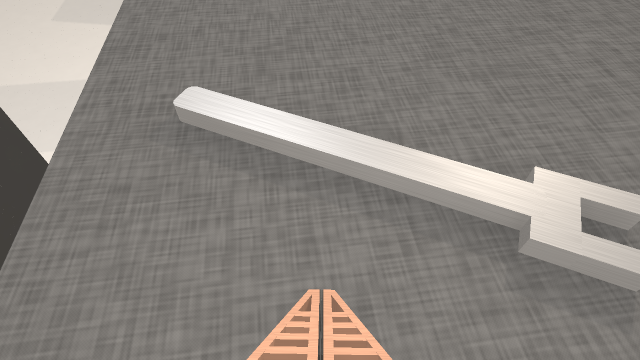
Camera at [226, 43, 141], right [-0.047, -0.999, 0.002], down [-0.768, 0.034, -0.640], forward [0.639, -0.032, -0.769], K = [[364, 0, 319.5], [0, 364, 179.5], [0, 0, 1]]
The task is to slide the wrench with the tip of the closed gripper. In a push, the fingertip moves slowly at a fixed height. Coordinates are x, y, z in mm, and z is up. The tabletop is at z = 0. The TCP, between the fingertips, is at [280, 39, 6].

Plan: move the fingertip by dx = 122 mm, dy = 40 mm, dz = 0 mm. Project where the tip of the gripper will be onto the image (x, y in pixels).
[244, 99]

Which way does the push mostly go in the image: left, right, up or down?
up

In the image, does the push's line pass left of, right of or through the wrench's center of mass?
Left of it

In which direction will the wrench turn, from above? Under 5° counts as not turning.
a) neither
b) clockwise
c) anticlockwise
b
